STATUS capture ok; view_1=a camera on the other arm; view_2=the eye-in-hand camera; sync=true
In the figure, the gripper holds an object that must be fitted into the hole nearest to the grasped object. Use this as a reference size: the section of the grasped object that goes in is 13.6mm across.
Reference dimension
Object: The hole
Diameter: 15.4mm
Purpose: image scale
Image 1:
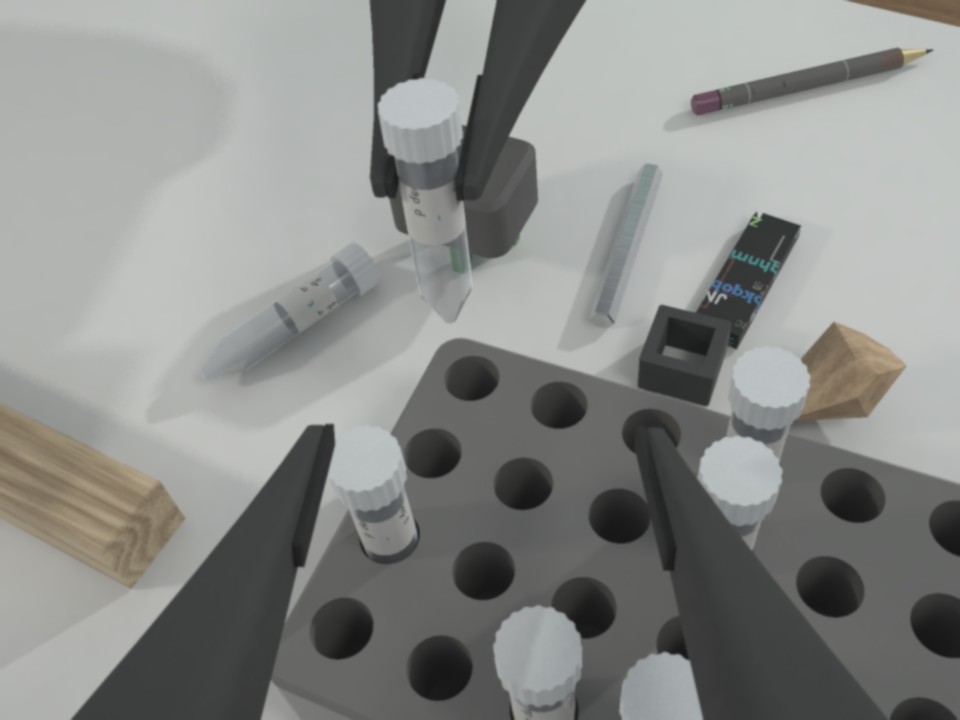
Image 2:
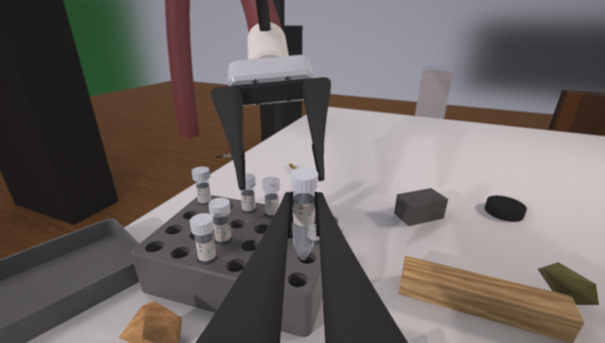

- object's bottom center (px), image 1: (450, 318)
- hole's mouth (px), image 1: (471, 378)
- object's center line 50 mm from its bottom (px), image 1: (428, 171)
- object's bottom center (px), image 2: (303, 258)
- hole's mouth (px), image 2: (297, 279)
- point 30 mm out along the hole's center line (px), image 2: (297, 247)
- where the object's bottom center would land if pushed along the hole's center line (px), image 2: (303, 282)
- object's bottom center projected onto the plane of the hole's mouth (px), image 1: (458, 368)
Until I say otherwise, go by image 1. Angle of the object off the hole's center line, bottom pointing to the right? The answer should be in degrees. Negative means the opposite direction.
-1
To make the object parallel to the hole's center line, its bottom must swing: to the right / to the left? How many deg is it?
right, 1°
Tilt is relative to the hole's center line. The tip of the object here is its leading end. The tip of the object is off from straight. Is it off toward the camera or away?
toward
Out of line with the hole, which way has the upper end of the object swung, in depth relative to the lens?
Away from the lens
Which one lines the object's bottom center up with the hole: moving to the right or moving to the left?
right
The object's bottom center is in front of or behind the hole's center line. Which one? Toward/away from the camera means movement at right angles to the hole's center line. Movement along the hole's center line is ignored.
behind
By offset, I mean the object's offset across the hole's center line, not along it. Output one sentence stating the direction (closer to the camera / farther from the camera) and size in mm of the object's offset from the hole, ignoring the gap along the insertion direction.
The object is 3.8 mm farther from the camera.
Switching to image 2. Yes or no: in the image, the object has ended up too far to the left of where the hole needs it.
No
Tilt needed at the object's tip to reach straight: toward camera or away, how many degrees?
Toward, 2°
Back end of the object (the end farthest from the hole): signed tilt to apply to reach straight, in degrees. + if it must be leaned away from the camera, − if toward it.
2°
